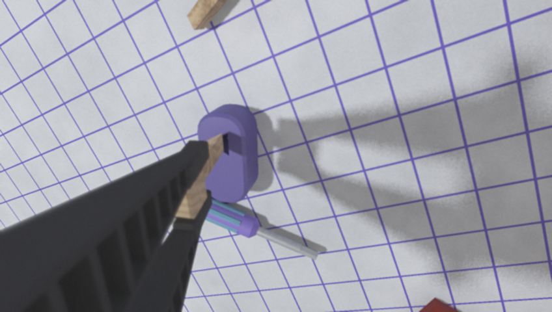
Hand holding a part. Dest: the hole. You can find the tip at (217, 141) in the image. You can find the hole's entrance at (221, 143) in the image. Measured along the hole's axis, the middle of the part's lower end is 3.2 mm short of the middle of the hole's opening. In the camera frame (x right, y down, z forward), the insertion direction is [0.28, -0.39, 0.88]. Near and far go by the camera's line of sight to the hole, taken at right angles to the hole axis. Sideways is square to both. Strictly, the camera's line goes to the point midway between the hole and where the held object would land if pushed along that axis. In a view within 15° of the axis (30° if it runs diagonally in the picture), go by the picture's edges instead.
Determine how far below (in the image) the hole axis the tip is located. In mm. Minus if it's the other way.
-2.2
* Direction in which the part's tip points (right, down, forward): [0.19, -0.51, 0.84]
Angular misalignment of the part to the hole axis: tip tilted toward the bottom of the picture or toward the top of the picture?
Up
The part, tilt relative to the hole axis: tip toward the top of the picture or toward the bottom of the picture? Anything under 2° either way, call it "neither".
Up
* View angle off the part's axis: 35°
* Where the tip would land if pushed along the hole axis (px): (220, 139)
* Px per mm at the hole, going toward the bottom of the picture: 2.1
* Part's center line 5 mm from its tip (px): (213, 146)
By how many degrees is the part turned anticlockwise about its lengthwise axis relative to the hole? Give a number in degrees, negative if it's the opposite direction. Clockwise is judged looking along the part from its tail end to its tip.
-2
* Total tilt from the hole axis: 9°
